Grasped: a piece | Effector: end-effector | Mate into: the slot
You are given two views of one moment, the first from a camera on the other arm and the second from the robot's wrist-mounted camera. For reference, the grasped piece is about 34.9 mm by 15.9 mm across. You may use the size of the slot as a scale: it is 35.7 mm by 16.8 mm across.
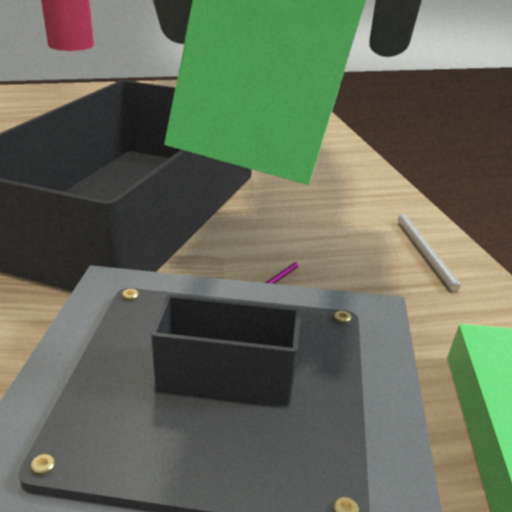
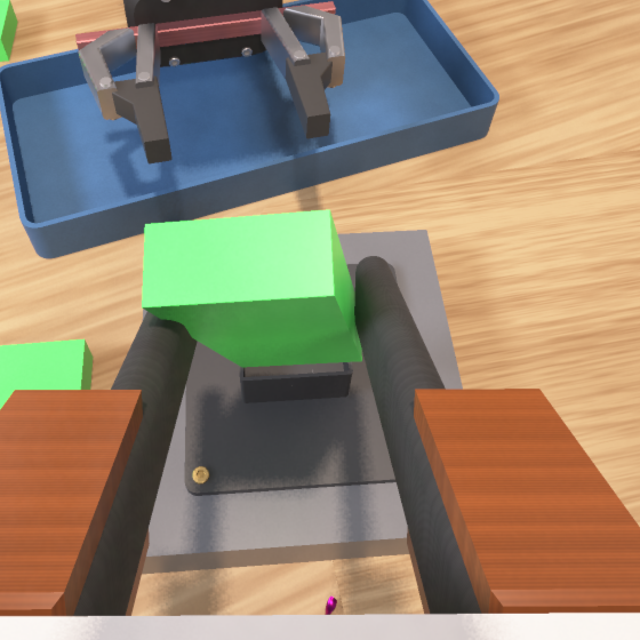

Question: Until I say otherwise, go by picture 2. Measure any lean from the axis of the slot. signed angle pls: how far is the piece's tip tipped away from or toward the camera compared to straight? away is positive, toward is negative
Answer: +18°
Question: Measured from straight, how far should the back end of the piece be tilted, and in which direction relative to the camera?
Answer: 18°, away from the camera
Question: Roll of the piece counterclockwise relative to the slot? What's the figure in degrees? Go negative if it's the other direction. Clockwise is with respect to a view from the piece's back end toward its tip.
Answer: -4
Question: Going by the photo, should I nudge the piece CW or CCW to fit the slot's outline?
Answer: Nudge it 4° CCW.
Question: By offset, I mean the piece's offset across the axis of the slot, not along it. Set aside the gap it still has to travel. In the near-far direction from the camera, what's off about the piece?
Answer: It's too near the camera.
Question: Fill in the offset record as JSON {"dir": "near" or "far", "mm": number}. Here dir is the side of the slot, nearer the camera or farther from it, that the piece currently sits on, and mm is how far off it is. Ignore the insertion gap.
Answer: {"dir": "near", "mm": 13.8}
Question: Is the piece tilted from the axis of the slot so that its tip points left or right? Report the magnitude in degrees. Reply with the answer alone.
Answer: 9° right
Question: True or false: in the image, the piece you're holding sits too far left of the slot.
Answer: False
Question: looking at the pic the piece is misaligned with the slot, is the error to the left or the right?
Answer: to the right
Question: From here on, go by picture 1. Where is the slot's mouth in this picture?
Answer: (228, 321)
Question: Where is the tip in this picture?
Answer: (240, 163)
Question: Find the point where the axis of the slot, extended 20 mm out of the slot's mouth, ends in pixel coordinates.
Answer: (230, 255)
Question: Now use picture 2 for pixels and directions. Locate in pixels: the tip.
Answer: (300, 336)
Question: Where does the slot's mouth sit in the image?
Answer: (294, 351)
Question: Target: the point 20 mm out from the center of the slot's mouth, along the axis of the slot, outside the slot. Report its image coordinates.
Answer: (295, 323)
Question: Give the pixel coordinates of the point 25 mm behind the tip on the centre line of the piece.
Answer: (287, 320)
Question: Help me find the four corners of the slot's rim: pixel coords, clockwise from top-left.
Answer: (241, 332), (343, 326), (349, 370), (243, 377)
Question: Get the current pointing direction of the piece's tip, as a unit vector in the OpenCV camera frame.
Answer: [0.15, 0.32, 0.93]
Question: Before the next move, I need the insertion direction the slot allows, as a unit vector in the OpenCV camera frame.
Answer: [-0.01, 0.60, 0.80]
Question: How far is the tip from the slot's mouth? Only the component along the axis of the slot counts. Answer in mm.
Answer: 37.7 mm
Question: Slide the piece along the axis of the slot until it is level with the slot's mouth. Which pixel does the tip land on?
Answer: (297, 389)
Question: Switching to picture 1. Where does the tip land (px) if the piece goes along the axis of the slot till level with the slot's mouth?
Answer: (235, 293)
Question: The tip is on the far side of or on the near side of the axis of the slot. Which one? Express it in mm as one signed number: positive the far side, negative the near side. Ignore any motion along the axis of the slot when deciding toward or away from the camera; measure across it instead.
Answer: 13.8
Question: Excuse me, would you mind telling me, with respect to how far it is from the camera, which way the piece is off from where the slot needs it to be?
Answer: Too far from the camera
